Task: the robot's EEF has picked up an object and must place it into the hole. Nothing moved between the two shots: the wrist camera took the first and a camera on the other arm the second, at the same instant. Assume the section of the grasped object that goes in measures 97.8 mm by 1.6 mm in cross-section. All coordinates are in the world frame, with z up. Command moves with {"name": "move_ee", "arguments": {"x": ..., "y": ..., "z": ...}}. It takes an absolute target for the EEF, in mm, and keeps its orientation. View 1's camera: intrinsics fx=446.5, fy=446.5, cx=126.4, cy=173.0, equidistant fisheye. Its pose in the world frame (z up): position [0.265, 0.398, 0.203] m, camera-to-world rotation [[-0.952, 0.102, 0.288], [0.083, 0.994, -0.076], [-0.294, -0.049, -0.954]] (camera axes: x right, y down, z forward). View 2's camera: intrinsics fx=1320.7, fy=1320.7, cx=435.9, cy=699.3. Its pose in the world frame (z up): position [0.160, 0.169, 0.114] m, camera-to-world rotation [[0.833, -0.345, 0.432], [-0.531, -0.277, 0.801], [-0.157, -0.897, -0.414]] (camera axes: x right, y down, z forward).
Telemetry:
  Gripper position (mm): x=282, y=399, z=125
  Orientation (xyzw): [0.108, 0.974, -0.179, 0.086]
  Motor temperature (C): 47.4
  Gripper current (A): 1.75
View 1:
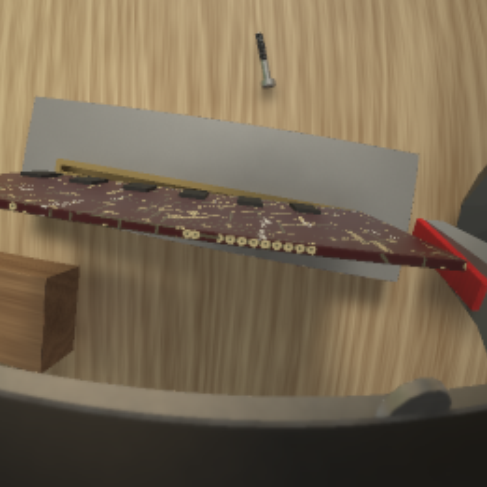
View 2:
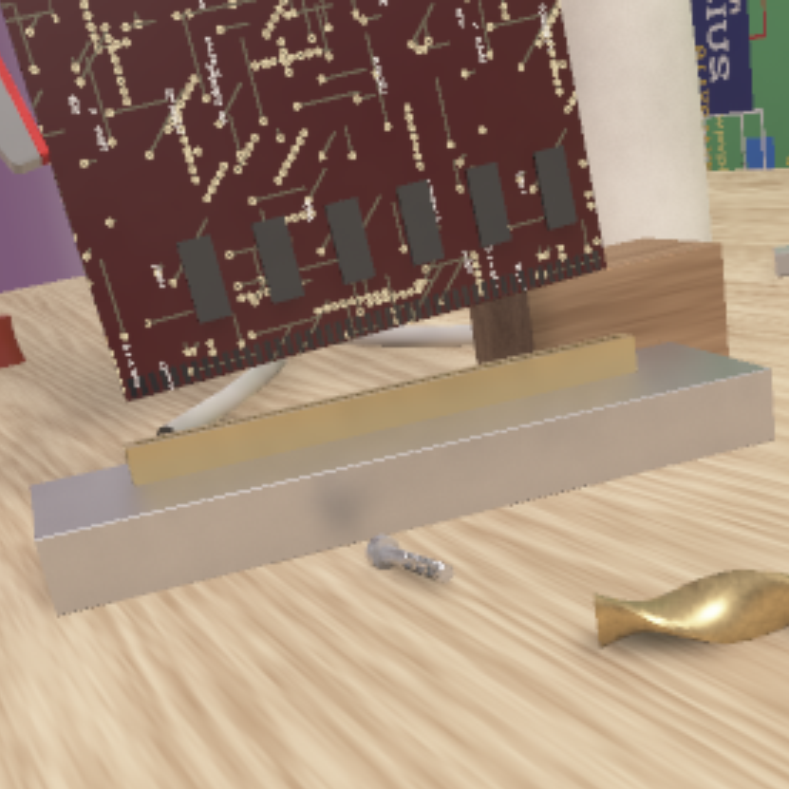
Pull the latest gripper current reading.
1.75 A
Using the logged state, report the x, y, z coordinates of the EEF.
x=282, y=399, z=125
